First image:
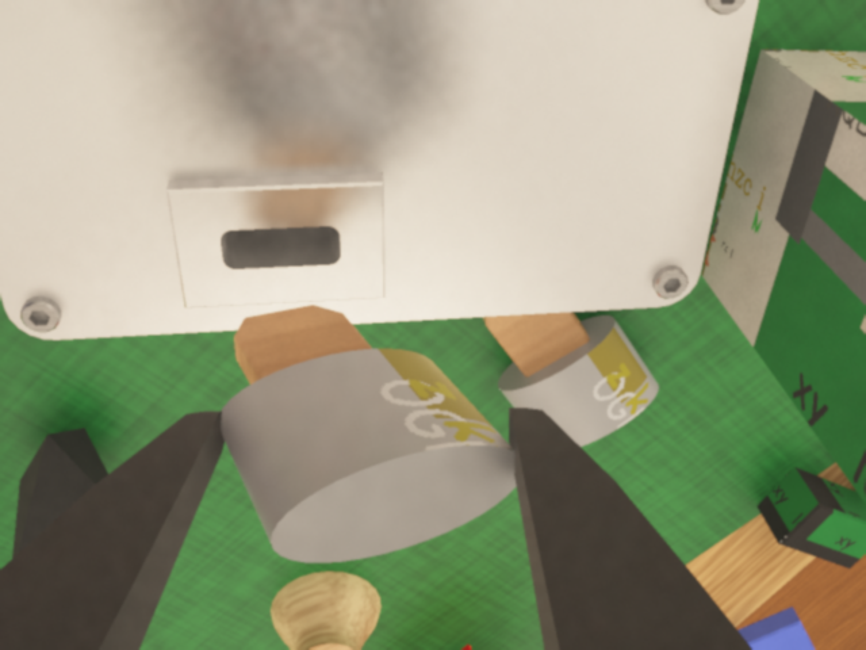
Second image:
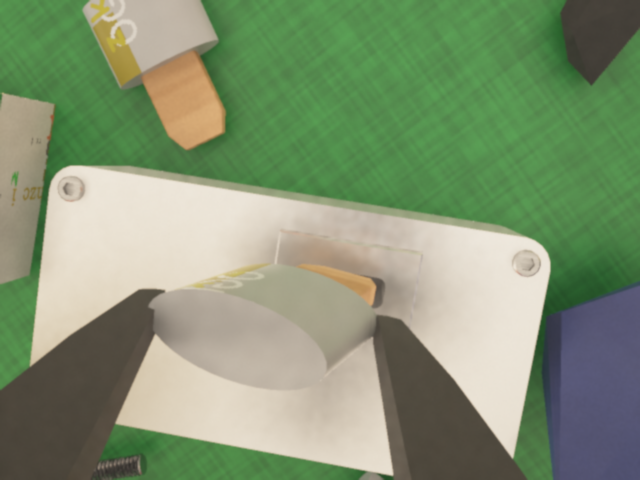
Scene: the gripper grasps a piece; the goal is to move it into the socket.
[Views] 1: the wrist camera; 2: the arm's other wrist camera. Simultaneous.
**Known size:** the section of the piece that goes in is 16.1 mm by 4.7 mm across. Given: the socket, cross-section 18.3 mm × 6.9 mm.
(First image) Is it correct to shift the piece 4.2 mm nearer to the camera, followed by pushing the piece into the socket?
No. Swing the piece's back end 18 deg to the left and 7 deg further from the camera, pivoting on its tip. Then make that move, and guide it straight in.
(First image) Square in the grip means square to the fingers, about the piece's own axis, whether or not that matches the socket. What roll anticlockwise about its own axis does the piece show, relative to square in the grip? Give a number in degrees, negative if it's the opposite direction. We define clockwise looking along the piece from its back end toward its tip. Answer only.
-2
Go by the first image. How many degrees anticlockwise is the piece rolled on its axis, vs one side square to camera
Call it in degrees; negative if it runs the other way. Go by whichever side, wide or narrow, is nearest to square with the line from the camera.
-26
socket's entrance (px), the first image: [281, 248]
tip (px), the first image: [280, 320]
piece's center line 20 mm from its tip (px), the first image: [327, 389]
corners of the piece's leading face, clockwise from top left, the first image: [242, 317], [316, 303], [316, 323], [244, 337]
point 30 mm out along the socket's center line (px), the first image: [279, 363]
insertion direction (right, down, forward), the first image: [-0.12, -0.55, 0.82]
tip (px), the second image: [345, 279]
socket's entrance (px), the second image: [343, 287]
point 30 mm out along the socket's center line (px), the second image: [335, 317]
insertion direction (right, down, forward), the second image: [0.08, -0.10, 0.99]
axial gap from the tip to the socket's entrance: 13.9 mm
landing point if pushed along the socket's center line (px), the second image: [347, 269]
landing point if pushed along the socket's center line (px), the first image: [281, 271]
